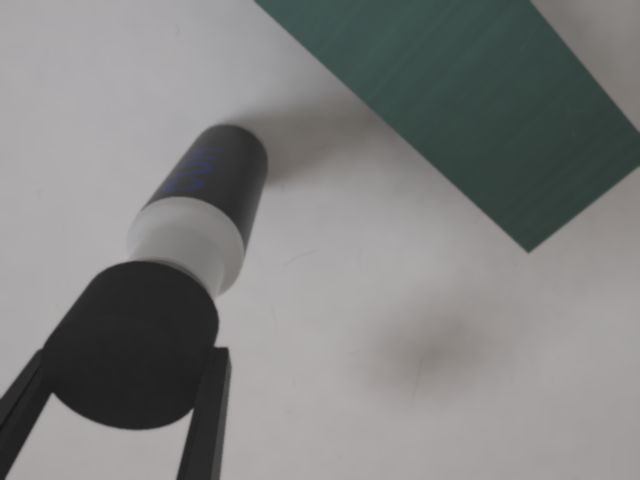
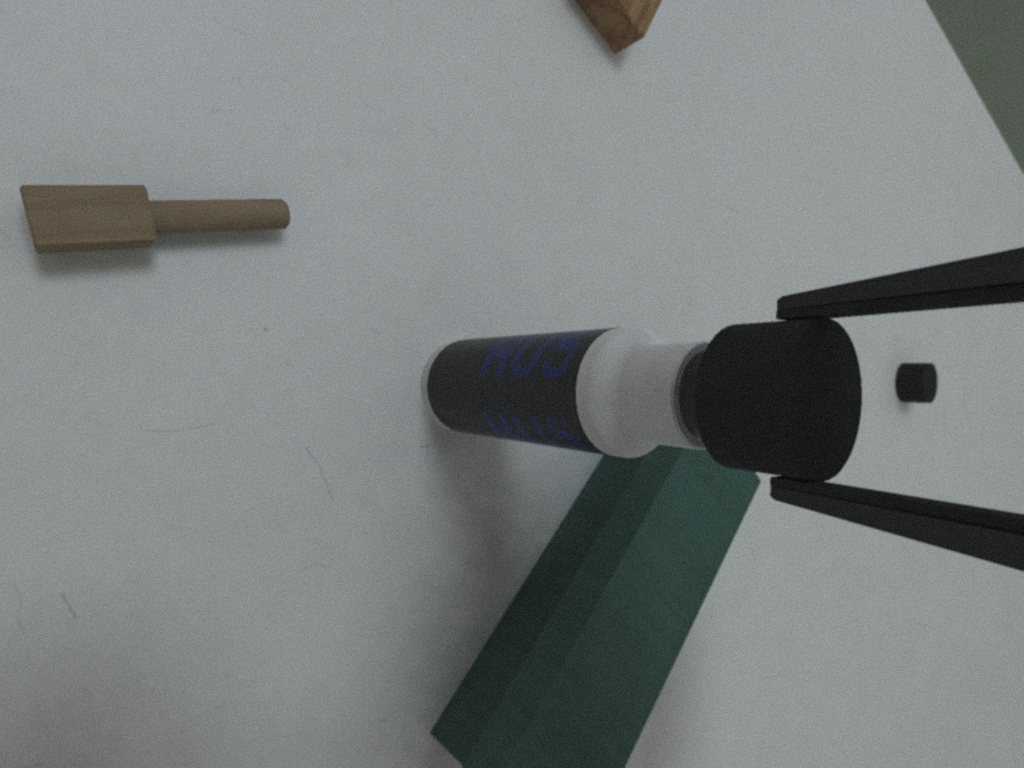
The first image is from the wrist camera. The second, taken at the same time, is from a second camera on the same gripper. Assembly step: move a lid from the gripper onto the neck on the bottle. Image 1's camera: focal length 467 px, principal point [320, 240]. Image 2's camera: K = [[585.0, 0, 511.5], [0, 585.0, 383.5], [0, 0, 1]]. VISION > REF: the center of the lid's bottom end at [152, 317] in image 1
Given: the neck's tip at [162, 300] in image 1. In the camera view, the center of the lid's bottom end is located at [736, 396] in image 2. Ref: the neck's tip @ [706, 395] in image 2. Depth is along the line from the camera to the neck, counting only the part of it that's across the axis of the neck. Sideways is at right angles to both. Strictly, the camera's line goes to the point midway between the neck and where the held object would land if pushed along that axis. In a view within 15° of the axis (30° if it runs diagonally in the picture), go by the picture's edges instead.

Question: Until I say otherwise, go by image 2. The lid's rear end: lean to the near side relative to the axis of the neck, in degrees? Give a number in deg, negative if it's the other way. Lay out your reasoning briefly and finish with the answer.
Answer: If it were straight, the lid would be seen about 58° from end-on
It's seen about 58° from end-on
Its rear end leans 58 - 58 = 0°
Answer: 0
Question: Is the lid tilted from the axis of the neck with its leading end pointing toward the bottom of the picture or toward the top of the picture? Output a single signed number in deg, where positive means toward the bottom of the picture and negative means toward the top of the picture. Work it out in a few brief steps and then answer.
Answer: Leading end at [736, 396]
10 mm back along its center line: [792, 398]
If it were straight, that would be at [792, 398]
The difference has a component of 0.0 px toward the top of the picture
At about 6.08 px/mm, that's 0.0 / 6.08 = 0.0 mm
Its rear end leans asin(0.0 / 10) = 0° that way
Answer: 0
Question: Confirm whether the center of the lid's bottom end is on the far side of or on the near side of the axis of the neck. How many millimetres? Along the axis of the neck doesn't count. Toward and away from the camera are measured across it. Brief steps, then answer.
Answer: Image 2: leading end at [736, 396], neck at [706, 395]
Image 1: leading end at [152, 317], neck at [162, 300]
Let g be the gap along the axis, d the offset away from image 2's camera, and s the offset downward in image 2
s ≈ 0.0 mm
In image 2 it looks 5.1 mm out along the axis: 0.83 g + 0.56 d = 5.1
In image 1 it looks 3.5 mm out along the axis: 0.65 g - 0.66 d - 0.37 s = 3.5
Solving: g = 5.8 mm, d = 0.4 mm
Answer: far side, 0.4 mm
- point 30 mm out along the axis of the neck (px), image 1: [101, 423]
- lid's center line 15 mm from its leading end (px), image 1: [123, 375]
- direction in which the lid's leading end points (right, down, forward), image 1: [0.00, -0.49, 0.87]
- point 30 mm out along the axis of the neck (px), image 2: [886, 402]
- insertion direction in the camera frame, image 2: [-0.61, -0.02, 0.80]
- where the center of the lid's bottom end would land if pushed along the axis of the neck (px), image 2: [708, 395]
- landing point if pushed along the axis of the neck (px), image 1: [161, 298]
